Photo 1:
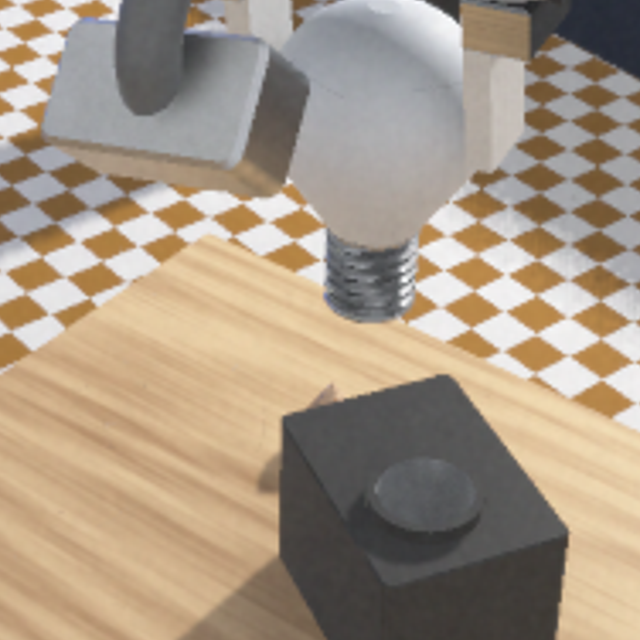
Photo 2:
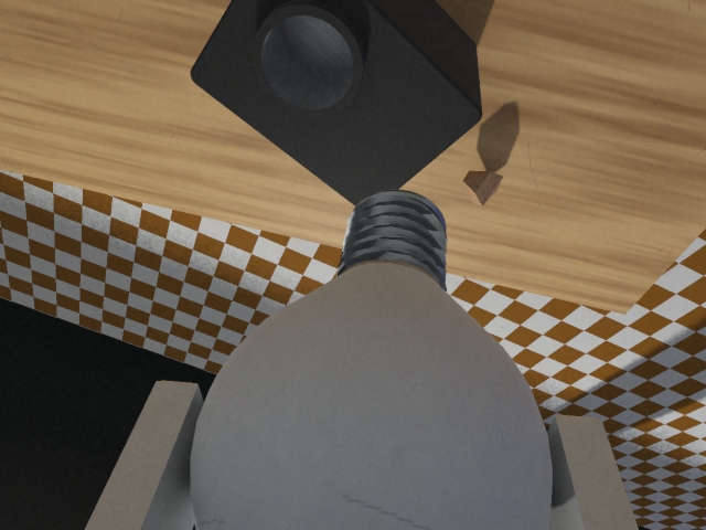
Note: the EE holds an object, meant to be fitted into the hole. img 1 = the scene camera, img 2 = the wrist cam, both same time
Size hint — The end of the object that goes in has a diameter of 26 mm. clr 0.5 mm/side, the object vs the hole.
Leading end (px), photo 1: (368, 299)
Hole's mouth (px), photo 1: (425, 490)
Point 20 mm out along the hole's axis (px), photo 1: (429, 434)
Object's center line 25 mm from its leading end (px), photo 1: (372, 223)
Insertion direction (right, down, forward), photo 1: [-0.02, 0.83, 0.56]
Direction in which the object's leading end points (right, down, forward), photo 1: [-0.03, 0.84, 0.53]
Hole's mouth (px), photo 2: (307, 65)
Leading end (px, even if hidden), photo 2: (397, 226)
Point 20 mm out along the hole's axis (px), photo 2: (290, 97)
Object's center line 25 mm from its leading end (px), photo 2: (388, 299)
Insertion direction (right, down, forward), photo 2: [0.15, -0.69, 0.71]
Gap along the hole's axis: 38.2 mm
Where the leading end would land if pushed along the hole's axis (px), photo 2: (407, 149)
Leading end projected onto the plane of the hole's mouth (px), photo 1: (364, 405)

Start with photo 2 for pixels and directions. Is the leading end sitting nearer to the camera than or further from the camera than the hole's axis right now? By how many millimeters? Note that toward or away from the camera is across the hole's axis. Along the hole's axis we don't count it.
15.9 mm further

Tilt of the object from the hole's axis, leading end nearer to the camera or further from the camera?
Nearer

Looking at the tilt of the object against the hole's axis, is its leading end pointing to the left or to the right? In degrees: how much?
0.6 degrees left
